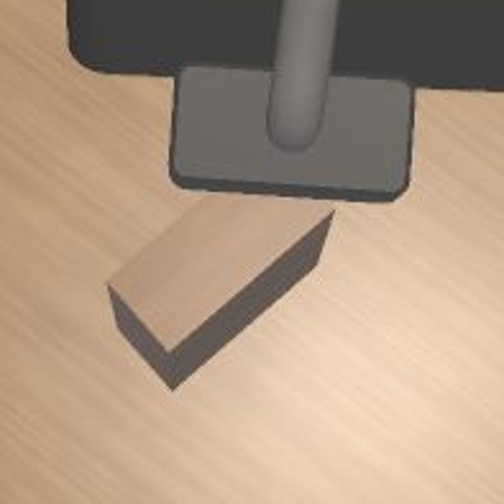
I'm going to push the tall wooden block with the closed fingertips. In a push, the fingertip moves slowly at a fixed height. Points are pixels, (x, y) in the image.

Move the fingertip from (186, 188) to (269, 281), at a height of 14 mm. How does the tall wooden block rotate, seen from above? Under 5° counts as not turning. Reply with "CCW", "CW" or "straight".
CW
